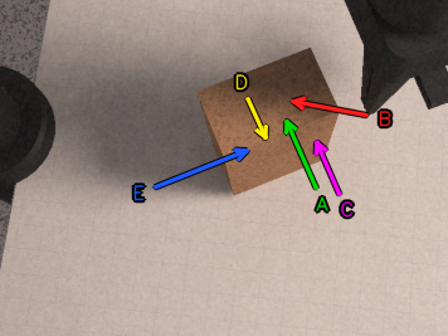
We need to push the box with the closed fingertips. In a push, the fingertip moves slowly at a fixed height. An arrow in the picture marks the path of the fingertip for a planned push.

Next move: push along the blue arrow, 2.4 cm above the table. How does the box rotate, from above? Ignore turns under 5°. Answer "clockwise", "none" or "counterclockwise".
none
